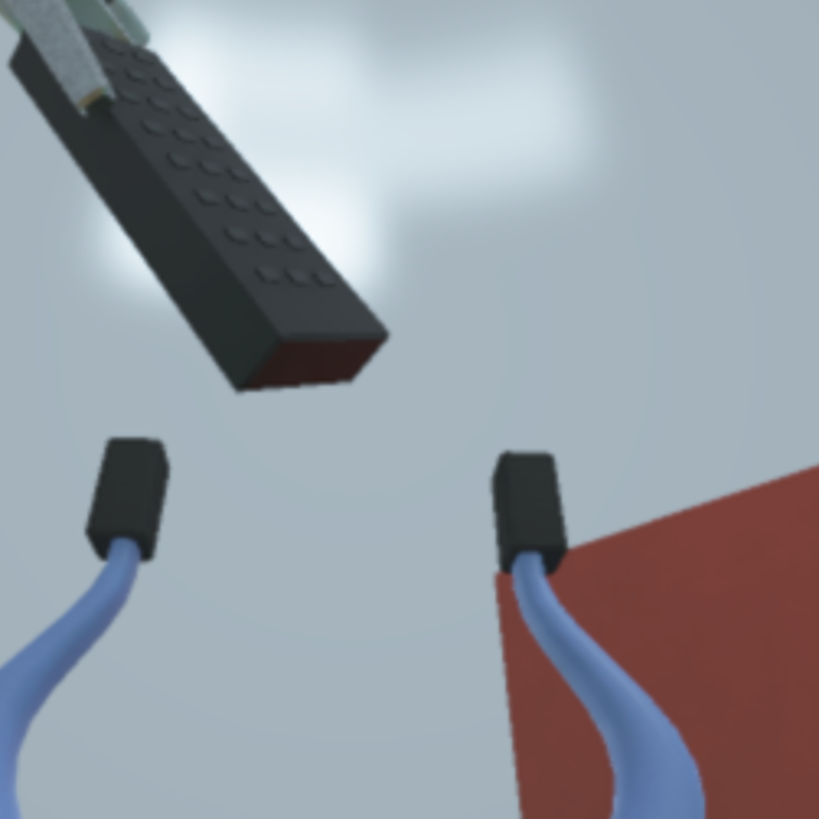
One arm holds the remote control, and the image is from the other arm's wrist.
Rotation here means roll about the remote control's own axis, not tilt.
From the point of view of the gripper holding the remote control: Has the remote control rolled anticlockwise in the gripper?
No
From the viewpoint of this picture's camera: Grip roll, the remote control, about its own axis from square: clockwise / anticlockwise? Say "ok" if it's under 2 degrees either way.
Anticlockwise
